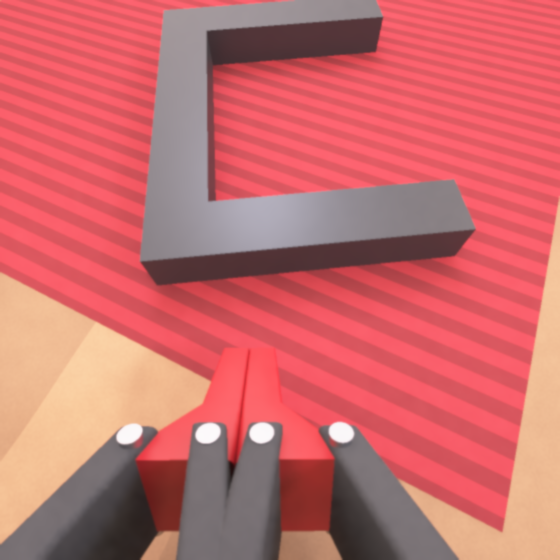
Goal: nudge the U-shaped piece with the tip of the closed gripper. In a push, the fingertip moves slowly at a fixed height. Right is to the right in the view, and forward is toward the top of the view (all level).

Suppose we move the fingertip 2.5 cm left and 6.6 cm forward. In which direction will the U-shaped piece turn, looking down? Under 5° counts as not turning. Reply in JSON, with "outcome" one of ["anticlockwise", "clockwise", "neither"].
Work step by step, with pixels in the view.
The push goes from [251, 381] to [192, 201].
In the view, it goes mostly up.
The center of mass is at [252, 115]. Projected to the push's height, it's at [252, 110].
The push's line passes left of the center of mass.
Pushing up, left of the center of mass, turns it clockwise.
Answer: {"outcome": "clockwise"}
